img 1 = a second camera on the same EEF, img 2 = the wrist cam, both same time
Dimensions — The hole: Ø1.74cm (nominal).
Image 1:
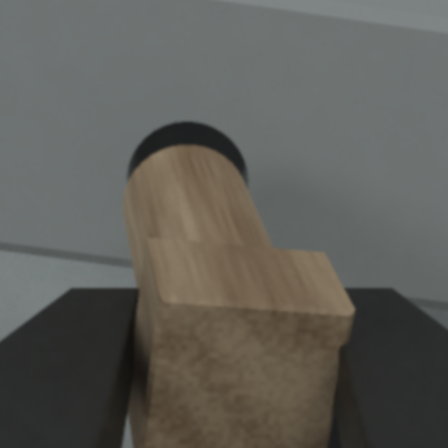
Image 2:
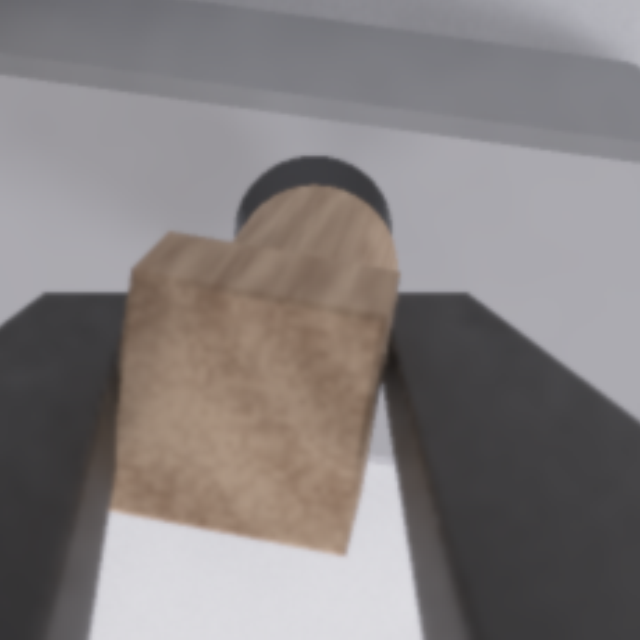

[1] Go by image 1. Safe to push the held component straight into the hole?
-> Not yet. Tilt the held component's rear end 8° to the left and 6° toward the top of the picture, pivoting on its tip. Then slide it straight in.
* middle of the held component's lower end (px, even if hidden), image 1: (183, 200)
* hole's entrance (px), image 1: (187, 181)
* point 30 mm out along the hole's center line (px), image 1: (179, 240)
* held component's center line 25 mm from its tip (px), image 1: (206, 273)
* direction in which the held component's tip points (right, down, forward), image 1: [-0.14, -0.43, 0.89]
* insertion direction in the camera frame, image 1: [0.00, -0.34, 0.94]
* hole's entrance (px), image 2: (313, 232)
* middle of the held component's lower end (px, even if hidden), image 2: (318, 262)
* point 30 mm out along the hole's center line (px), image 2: (323, 327)
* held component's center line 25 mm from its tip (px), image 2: (288, 320)
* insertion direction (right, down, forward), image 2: [0.00, -0.36, 0.93]
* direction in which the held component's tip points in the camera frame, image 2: [0.14, -0.26, 0.96]
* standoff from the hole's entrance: 10.5 mm
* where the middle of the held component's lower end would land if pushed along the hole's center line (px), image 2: (314, 232)
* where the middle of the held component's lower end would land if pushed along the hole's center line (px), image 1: (186, 181)
